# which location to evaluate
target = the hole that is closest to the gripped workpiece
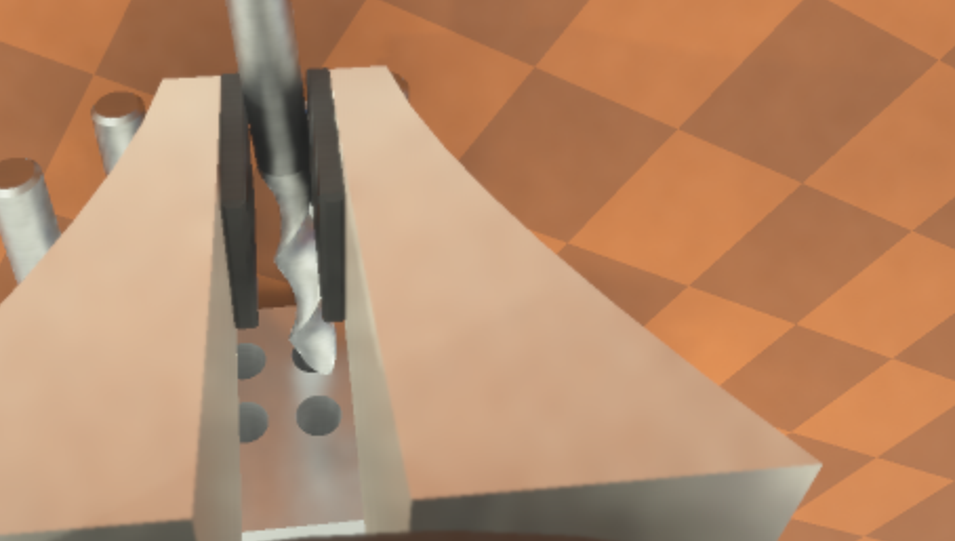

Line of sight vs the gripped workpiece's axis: 35 degrees
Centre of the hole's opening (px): (318, 415)
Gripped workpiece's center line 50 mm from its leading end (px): (265, 42)
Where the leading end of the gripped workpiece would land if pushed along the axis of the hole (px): (319, 409)

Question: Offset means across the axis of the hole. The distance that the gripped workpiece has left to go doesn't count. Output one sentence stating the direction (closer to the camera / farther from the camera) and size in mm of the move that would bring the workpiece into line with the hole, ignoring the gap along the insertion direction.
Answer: Move it 0.9 mm closer to the camera.

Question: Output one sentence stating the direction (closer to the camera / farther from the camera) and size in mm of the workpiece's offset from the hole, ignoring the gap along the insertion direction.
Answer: The workpiece is 0.9 mm farther from the camera.
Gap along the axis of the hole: 11.1 mm

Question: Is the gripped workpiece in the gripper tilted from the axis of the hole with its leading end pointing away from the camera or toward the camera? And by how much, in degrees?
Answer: Away, 1 degree

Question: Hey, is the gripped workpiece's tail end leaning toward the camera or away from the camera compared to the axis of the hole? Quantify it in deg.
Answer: Toward, 1 degree

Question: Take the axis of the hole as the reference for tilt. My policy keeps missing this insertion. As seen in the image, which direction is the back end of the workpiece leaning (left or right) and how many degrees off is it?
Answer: Left, 3 degrees
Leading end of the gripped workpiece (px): (316, 358)
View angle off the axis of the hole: 33 degrees
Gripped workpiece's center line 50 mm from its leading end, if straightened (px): (294, 34)
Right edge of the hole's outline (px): (341, 413)
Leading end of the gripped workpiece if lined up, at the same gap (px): (315, 364)
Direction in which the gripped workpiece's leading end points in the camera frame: [0.09, 0.76, 0.64]
